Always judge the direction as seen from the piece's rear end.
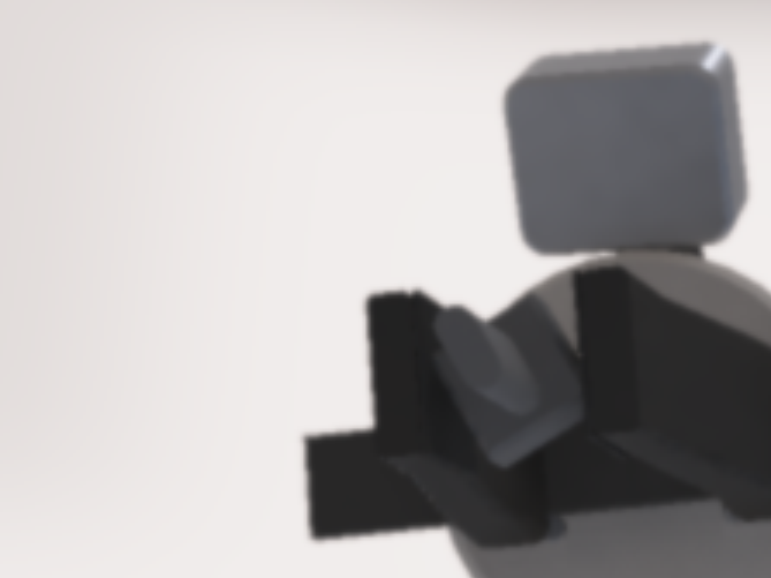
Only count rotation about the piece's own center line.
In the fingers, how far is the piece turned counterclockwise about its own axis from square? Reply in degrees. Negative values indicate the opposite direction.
-26
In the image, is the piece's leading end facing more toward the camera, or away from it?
Toward
